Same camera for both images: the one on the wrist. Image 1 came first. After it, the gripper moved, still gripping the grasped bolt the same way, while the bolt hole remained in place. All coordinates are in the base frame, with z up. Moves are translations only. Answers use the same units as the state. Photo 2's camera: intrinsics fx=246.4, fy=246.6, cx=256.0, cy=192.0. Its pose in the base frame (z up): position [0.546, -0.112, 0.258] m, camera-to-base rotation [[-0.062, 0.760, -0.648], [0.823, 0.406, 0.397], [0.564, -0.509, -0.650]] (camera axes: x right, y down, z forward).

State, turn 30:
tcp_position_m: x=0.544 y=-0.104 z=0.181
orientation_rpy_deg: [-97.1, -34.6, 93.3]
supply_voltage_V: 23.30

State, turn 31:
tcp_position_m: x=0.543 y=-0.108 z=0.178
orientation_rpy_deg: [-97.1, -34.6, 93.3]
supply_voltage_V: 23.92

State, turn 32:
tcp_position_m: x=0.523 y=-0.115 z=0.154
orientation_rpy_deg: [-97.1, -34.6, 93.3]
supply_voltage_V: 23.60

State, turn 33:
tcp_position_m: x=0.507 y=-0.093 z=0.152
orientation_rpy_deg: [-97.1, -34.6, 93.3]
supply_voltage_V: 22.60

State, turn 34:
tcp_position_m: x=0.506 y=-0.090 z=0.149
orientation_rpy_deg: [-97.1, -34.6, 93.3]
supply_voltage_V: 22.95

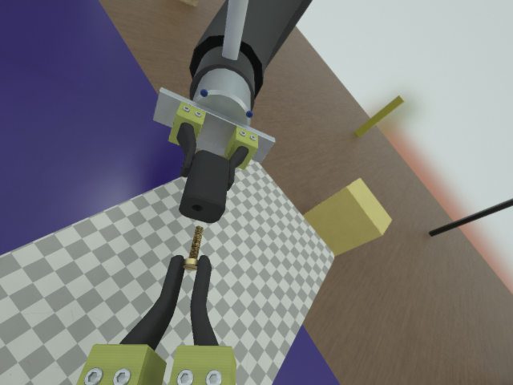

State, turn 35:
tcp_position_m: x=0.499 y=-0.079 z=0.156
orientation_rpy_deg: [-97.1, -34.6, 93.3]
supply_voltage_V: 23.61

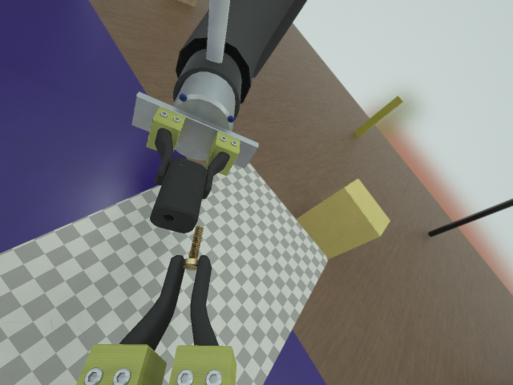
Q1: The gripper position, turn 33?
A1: x=0.507 y=-0.093 z=0.152
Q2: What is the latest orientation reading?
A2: [-97.1, -34.6, 93.3]
